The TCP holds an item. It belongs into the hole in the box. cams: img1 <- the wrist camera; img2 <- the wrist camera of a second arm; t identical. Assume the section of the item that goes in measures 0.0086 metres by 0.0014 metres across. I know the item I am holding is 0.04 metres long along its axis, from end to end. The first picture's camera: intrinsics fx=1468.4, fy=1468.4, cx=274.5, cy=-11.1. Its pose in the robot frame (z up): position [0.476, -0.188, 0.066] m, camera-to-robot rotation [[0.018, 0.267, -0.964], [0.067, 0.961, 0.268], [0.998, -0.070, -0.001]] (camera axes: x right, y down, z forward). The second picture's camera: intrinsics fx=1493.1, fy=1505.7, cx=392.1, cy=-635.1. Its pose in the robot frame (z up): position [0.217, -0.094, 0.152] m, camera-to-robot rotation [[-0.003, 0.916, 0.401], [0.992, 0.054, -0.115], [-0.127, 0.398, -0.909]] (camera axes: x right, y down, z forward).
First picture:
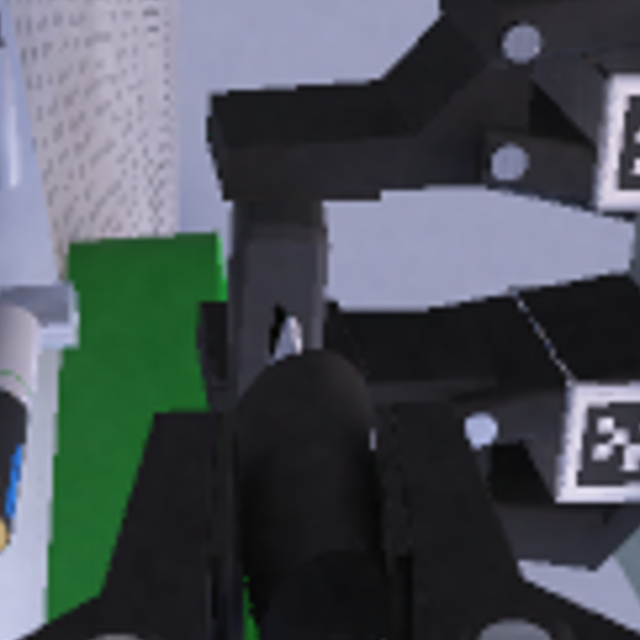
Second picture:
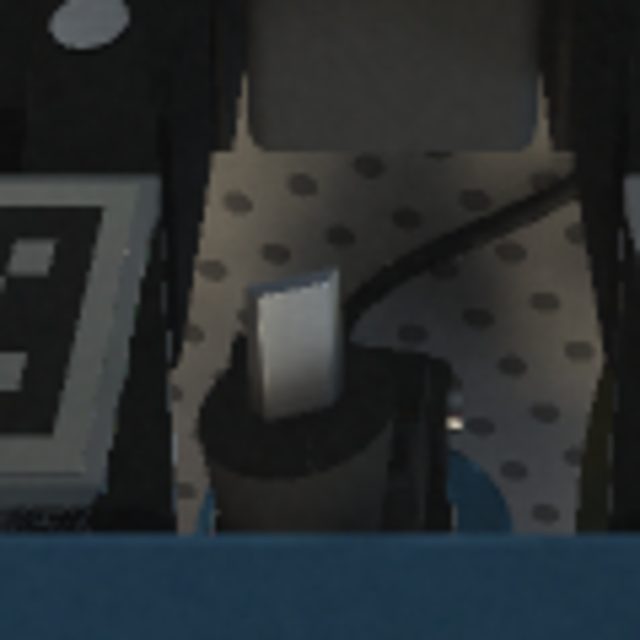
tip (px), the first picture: [282, 350]
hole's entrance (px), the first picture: [280, 343]
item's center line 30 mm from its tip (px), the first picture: [312, 542]
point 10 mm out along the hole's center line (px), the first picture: [283, 388]
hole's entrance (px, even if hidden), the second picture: [426, 111]
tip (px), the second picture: [292, 283]
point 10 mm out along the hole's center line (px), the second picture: [425, 197]
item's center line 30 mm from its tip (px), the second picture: [302, 511]
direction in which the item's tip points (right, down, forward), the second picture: [-0.01, -0.94, -0.35]
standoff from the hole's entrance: 22.3 mm
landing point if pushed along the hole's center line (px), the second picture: [285, 99]
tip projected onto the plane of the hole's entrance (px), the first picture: [276, 251]
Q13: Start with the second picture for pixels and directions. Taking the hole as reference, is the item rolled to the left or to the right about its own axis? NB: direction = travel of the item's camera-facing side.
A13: right
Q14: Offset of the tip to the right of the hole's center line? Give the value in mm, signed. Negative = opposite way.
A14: -11.6
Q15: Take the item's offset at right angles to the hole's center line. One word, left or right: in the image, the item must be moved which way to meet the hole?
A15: right
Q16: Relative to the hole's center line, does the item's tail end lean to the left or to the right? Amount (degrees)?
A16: 0 degrees
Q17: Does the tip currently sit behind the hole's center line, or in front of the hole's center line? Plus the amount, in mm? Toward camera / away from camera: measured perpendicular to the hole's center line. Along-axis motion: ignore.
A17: behind, 1.6 mm
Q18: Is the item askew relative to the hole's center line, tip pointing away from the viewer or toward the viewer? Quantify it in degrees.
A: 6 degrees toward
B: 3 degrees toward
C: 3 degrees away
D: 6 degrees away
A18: C
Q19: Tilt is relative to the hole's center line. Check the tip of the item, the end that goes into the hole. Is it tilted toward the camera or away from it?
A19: Away from it
